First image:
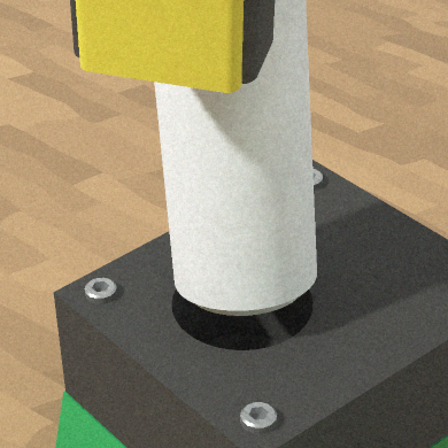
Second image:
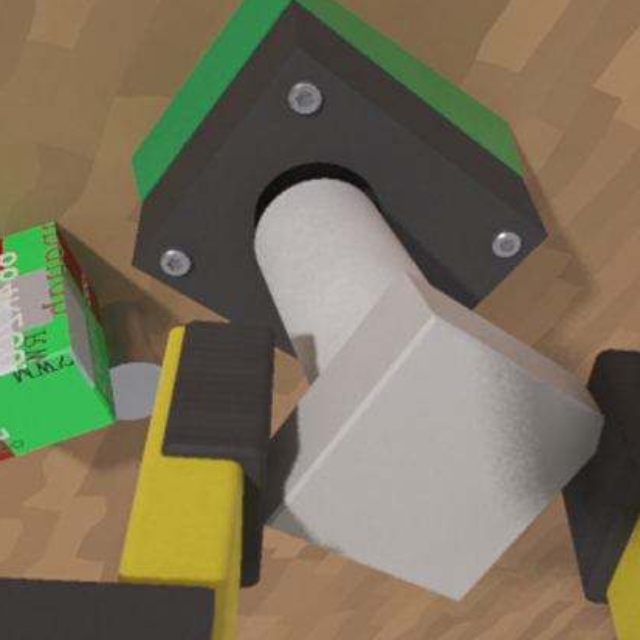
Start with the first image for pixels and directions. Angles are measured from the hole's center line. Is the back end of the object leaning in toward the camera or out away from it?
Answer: away

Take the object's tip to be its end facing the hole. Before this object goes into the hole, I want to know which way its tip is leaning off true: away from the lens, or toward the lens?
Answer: Toward the lens

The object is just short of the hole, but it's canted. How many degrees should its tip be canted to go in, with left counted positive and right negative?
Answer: +4°

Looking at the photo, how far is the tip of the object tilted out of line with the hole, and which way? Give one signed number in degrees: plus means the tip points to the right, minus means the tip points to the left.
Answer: 4°

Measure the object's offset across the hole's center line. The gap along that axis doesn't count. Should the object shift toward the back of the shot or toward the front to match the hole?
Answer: Toward the back

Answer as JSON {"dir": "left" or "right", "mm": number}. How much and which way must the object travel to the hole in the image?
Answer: {"dir": "left", "mm": 1}
